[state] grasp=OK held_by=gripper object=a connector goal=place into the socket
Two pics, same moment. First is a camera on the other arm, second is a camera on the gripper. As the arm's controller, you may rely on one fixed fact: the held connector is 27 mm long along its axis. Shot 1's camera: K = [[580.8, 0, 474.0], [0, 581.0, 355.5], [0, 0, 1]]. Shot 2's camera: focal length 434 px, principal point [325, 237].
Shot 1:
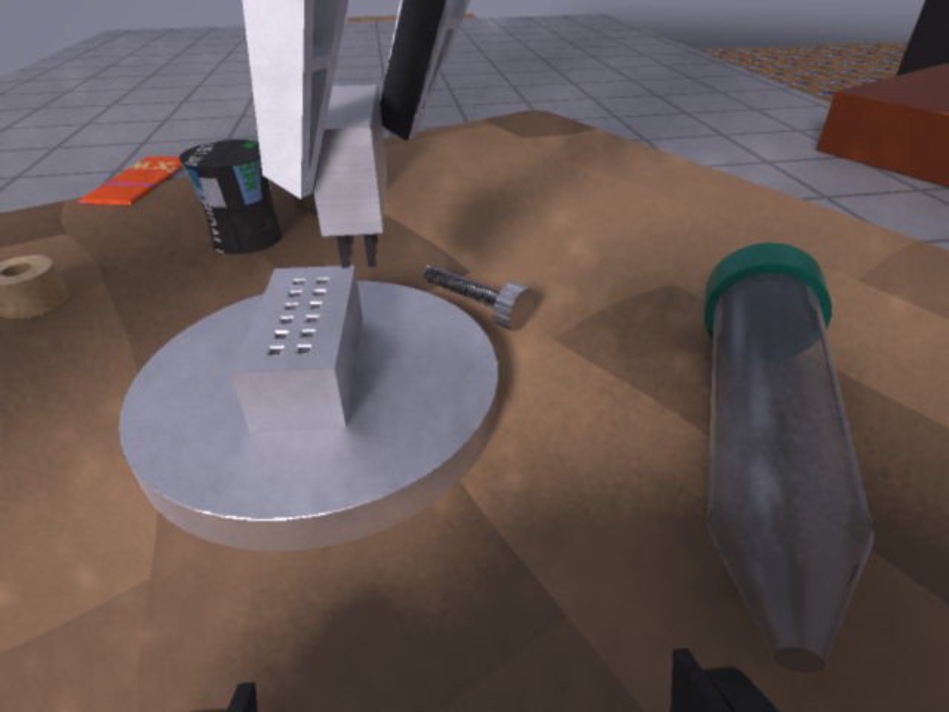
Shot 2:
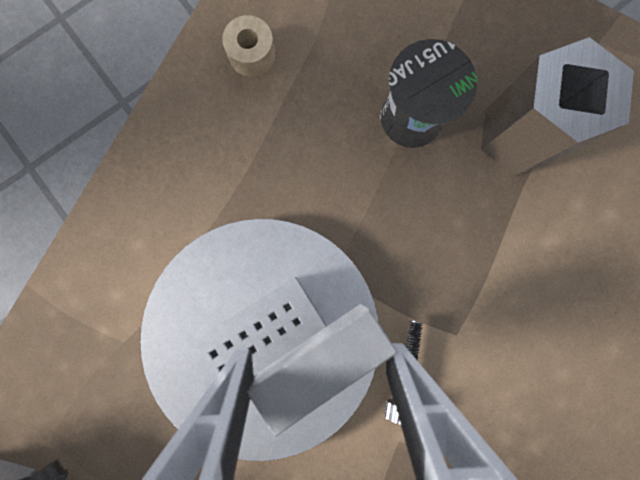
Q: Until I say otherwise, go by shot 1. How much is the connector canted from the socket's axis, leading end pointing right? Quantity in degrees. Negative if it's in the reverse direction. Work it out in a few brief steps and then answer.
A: Leading end at [362, 237]
20 mm back along its center line: [350, 142]
If it were straight, that would be at [350, 142]
The difference has a component of 0.0 px left
At about 5.2 px/mm, that's 0.0 / 5.2 = 0.0 mm
Its tail end leans asin(0.0 / 20) = 0° that way
Answer: 0
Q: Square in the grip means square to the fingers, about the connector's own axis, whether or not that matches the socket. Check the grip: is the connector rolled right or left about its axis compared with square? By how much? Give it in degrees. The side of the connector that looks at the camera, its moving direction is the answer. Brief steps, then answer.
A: Across its leading end, its midline runs from [347, 238] to [378, 236]
Square in the fingers, that would run from [350, 234] to [375, 240]
So it's rolled about 31° right
Answer: right, 31 deg
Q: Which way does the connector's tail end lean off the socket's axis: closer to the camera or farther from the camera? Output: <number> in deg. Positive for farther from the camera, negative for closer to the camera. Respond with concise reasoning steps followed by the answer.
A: If it were straight, the connector would be seen about 65° from end-on
It's seen about 65° from end-on
Its tail end leans 65 - 65 = 0°
Answer: 0
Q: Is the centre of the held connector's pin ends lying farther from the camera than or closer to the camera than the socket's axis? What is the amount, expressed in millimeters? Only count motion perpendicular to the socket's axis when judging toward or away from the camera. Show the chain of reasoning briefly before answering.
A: Leading end at [362, 237], socket at [300, 312]
Gap along the axis ≈ 8.8 mm
Pushed straight in, it lands at [367, 273]
Its miss has a component of 28.8 px farther from the camera
Scale that way ≈ 2.35 px/mm
Offset = 28.8 / 2.35 = 12.3 mm
Answer: farther, 12.3 mm
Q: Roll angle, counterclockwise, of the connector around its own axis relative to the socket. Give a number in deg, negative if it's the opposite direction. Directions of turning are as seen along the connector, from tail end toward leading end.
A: 1
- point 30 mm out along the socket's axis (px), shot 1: [267, 165]
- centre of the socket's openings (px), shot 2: [255, 338]
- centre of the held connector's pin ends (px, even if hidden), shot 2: [321, 351]
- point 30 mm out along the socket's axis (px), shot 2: [236, 356]
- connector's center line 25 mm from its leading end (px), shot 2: [322, 370]
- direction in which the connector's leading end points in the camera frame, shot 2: [-0.02, 0.09, 1.00]
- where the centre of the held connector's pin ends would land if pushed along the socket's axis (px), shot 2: [321, 346]
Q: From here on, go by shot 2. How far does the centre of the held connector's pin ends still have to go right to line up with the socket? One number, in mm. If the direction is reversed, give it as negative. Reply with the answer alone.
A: -19.4
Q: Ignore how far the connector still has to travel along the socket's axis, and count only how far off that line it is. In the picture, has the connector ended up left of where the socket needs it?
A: No
